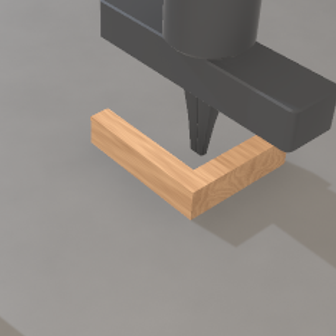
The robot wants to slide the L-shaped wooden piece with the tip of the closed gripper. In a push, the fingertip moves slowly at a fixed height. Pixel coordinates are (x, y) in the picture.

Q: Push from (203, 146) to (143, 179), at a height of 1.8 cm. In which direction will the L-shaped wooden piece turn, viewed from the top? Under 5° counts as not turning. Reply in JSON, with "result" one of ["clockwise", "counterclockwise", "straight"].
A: {"result": "straight"}
